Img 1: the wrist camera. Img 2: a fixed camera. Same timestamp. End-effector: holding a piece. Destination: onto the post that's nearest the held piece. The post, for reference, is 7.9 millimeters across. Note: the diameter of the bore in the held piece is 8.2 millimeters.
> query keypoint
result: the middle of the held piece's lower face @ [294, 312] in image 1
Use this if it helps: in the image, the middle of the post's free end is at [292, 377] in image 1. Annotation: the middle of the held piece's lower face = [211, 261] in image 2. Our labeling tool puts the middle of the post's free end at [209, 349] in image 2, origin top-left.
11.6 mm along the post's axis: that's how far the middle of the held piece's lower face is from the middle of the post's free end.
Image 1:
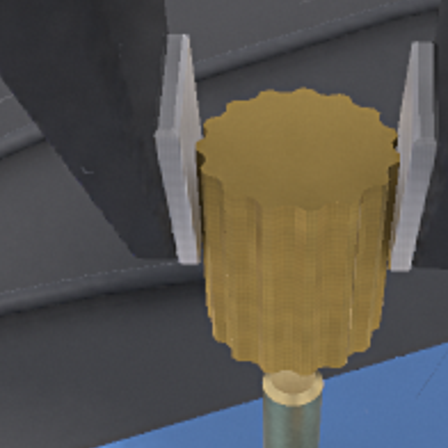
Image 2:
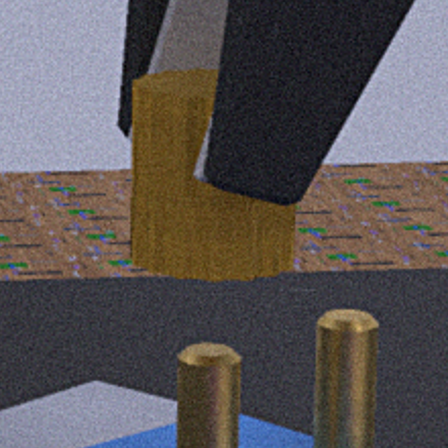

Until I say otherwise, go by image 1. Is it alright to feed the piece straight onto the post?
Yes. It's lined up and straight, so guide it straight on.
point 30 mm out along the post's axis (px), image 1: [297, 182]
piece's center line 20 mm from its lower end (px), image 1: [297, 169]
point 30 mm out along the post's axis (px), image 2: [215, 117]
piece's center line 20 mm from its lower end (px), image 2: [215, 105]
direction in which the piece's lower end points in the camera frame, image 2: [0.01, 0.98, 0.21]
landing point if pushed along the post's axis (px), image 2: [209, 349]
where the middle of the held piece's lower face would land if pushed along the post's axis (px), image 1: [292, 377]
